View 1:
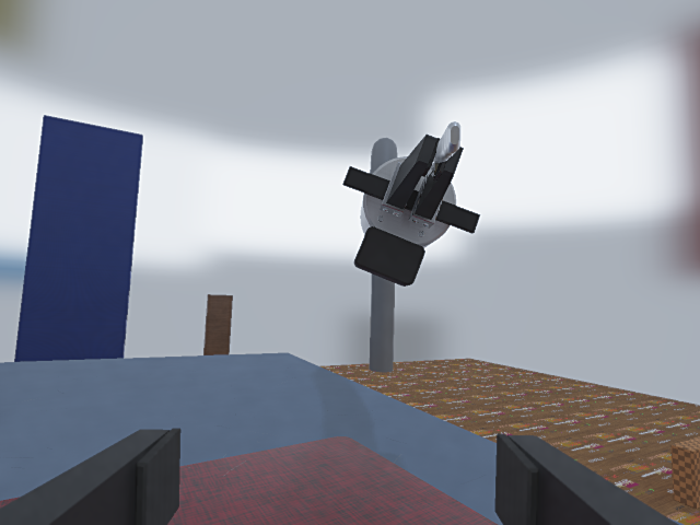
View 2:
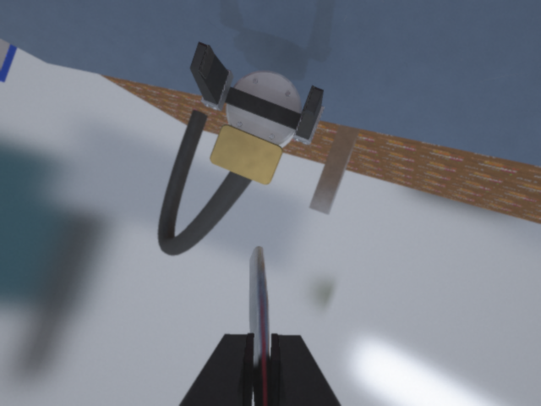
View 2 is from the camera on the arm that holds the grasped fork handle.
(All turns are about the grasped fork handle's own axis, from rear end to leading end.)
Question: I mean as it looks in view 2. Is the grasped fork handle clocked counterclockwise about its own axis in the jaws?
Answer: No

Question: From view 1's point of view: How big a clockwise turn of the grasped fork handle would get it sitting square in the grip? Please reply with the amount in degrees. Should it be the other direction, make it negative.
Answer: 21

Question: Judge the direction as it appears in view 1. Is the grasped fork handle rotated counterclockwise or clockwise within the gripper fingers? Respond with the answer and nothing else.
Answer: Counterclockwise

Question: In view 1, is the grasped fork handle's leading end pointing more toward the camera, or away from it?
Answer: Toward
